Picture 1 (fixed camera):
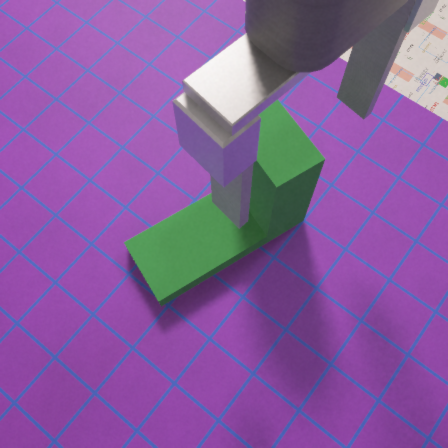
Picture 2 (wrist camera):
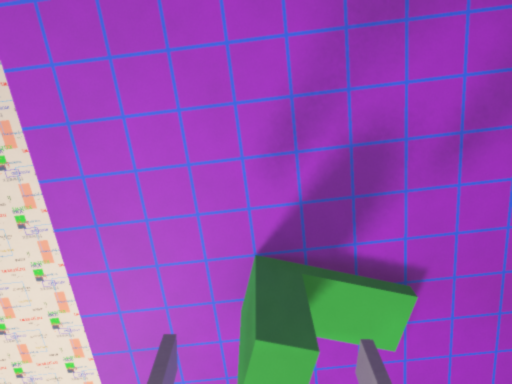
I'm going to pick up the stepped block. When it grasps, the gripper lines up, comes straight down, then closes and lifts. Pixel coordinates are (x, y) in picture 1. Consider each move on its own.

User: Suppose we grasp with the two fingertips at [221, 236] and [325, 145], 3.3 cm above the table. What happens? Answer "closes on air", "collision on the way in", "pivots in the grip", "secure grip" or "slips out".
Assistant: secure grip

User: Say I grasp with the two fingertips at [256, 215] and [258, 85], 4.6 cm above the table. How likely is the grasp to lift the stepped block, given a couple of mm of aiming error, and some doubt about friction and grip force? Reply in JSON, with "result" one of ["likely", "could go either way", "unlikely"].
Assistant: {"result": "could go either way"}

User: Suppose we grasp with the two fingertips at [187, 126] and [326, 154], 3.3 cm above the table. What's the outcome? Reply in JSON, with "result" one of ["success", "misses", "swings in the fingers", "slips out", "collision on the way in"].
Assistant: {"result": "slips out"}

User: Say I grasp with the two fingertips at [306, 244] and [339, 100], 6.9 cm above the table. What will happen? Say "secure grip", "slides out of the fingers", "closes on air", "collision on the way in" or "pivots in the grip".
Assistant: slides out of the fingers

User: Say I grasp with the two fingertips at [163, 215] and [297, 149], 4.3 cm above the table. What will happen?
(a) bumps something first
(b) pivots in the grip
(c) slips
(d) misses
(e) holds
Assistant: e

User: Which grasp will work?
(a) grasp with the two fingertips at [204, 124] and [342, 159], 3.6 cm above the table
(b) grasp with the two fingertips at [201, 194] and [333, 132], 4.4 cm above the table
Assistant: (b)

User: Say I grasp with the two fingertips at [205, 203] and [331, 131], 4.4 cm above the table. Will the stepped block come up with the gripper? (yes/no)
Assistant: yes

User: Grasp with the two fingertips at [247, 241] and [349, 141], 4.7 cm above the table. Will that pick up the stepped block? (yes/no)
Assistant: yes

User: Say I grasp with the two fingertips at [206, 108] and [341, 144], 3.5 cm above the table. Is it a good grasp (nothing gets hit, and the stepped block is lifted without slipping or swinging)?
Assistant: No.
